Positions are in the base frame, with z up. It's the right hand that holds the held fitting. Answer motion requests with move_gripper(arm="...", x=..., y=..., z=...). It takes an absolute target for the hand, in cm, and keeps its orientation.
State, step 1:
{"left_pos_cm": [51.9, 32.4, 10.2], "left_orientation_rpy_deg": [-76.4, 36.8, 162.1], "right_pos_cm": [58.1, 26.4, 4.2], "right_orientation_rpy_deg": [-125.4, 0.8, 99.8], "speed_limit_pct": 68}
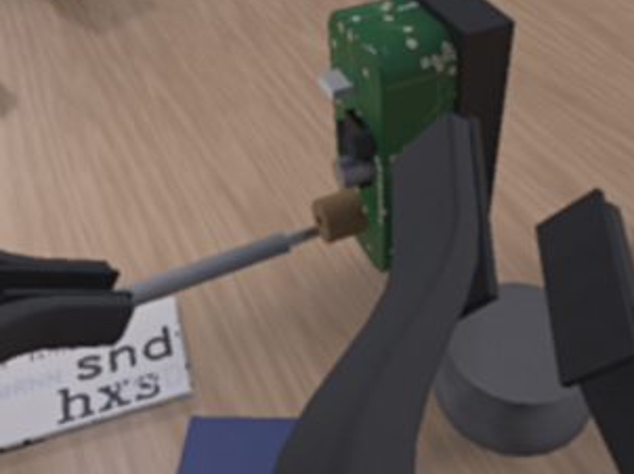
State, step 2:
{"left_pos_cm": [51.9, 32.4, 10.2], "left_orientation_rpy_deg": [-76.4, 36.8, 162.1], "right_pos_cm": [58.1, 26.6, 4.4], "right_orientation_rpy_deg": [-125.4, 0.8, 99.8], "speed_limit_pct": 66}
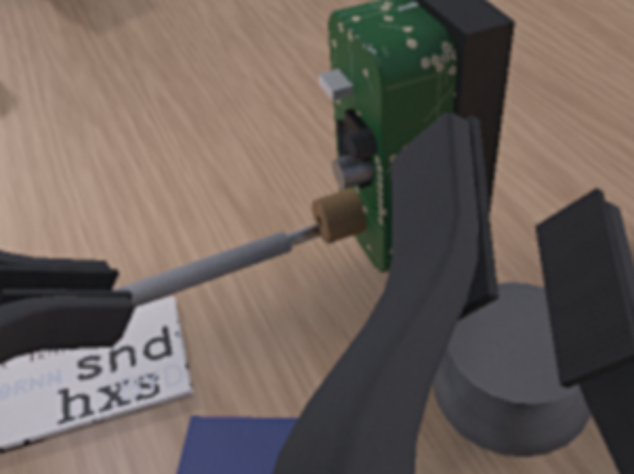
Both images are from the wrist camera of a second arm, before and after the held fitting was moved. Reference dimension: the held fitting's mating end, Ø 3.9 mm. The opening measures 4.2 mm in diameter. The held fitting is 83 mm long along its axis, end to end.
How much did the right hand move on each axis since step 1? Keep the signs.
[0.0, 0.2, 0.2]
